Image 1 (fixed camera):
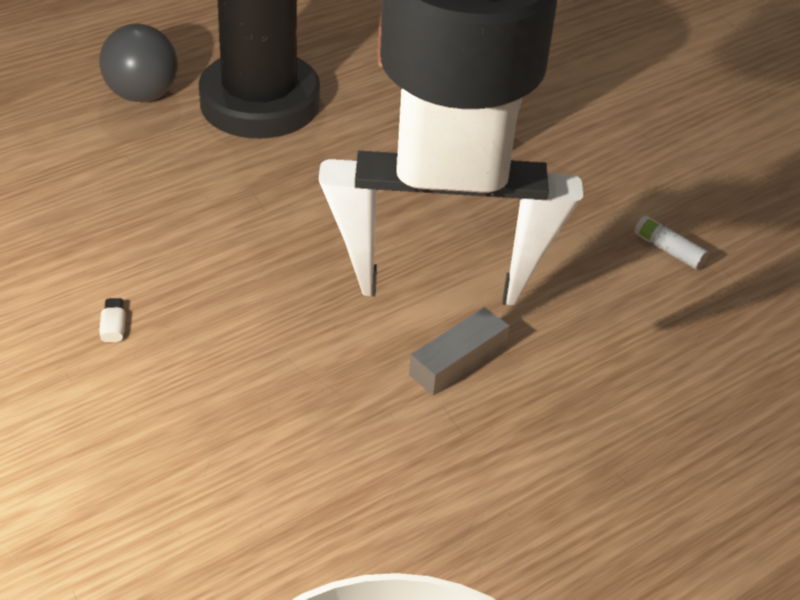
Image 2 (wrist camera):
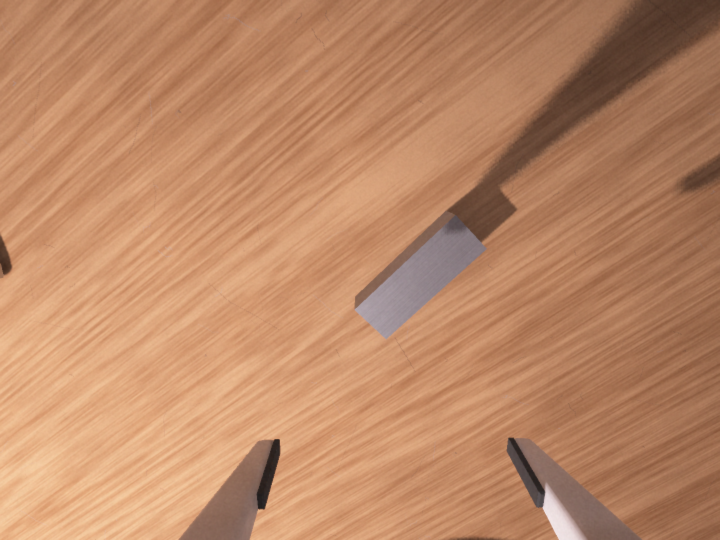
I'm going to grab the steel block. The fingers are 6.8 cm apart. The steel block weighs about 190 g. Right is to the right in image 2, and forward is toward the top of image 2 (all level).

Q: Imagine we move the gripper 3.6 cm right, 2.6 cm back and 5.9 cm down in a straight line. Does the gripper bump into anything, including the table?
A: No.
